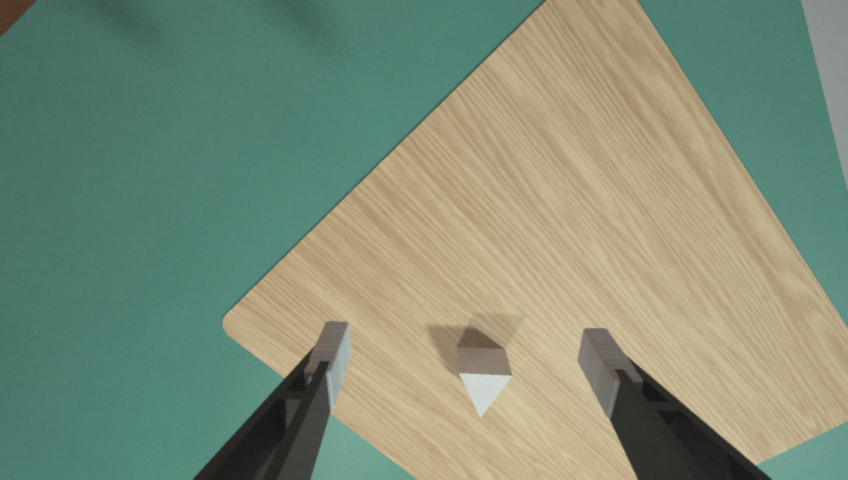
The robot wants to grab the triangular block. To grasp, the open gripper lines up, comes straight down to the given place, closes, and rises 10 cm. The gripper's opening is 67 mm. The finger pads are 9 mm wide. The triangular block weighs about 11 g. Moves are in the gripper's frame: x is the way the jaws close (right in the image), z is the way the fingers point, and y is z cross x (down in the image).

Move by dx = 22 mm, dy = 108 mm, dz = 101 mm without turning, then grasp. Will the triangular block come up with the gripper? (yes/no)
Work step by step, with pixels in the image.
Open fingertips: [427, 383] and [531, 386]
Their height above the table: 7 mm
Way in: clear.
The fingers overlap it by 18 mm from their tips.
Width at the pads: 13 mm
Once gripped, the pads press on it about 25° from head-on.
Weight: about 11 g
Center of mass: [481, 375], 13 mm horizontally from the middle of where it's gripped
The pads can hold that.
Answer: yes

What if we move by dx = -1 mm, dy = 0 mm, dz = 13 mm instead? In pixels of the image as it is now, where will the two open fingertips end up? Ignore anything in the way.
[356, 314] and [563, 320]

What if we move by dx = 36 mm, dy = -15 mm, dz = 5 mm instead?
[472, 288] and [706, 293]

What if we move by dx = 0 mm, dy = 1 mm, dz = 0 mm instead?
[350, 341] and [579, 347]

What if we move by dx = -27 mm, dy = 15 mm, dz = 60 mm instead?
[320, 284] and [466, 288]

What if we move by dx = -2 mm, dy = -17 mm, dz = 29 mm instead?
[359, 247] and [553, 251]

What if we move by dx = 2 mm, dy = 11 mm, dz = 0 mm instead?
[358, 368] and [579, 374]

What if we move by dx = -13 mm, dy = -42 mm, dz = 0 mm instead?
[291, 198] and [556, 203]

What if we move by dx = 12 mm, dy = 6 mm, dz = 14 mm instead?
[394, 328] and [596, 334]
